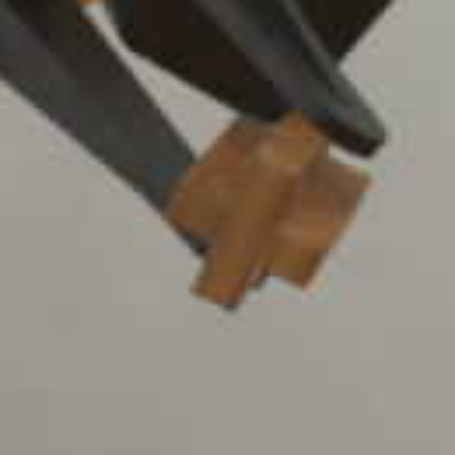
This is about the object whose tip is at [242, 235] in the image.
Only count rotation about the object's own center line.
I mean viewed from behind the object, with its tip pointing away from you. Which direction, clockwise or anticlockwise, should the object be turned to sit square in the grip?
Anticlockwise

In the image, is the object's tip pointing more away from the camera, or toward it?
Toward

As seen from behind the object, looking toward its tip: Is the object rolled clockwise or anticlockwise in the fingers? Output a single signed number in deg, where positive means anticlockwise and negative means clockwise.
-15
